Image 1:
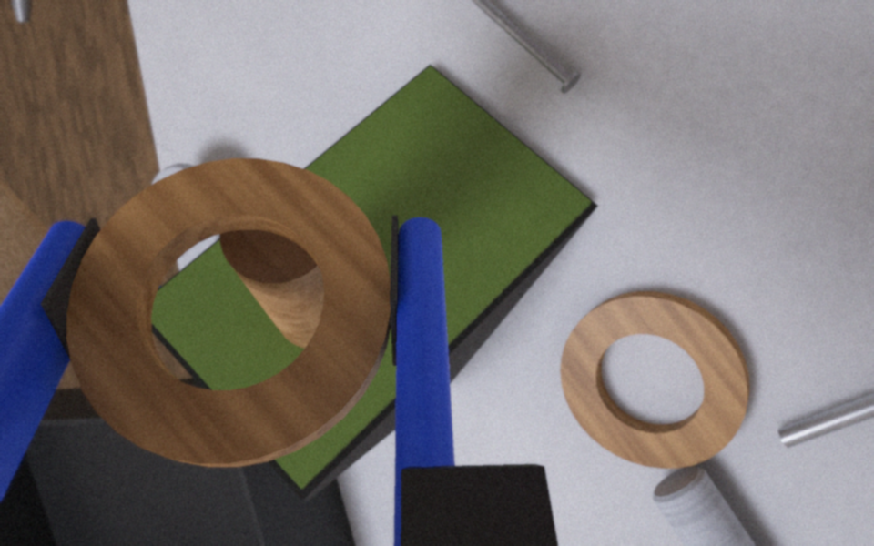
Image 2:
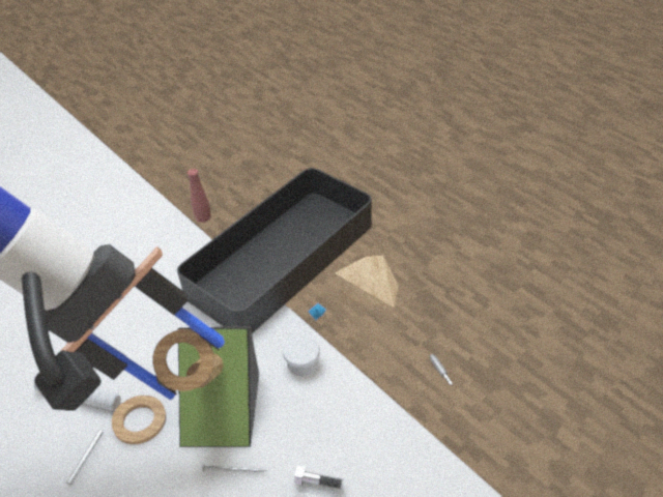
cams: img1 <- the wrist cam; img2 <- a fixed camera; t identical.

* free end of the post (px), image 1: (276, 230)
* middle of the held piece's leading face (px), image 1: (240, 309)
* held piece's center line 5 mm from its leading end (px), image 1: (233, 300)
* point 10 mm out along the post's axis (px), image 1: (266, 208)
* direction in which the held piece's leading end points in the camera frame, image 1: [-0.02, 0.36, 0.93]
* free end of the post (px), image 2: (198, 375)
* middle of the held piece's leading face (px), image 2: (184, 359)
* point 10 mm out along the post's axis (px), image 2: (195, 377)
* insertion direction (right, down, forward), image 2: [0.05, 0.00, 1.00]
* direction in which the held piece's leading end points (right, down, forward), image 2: [0.04, -0.01, 1.00]
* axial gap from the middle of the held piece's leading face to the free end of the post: 7.5 mm
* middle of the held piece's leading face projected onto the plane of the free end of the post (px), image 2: (186, 357)
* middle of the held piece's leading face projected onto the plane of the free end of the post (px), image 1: (250, 320)
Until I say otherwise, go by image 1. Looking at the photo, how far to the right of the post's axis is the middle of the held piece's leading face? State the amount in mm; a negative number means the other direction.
-3.4
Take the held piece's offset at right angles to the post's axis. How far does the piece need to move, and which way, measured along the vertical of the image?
18.7 mm toward the top
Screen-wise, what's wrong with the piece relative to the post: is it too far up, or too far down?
It's too far down on the screen.
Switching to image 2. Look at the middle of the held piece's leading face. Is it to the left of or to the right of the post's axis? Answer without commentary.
left
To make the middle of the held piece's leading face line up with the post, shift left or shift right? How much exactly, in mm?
11.0 mm right
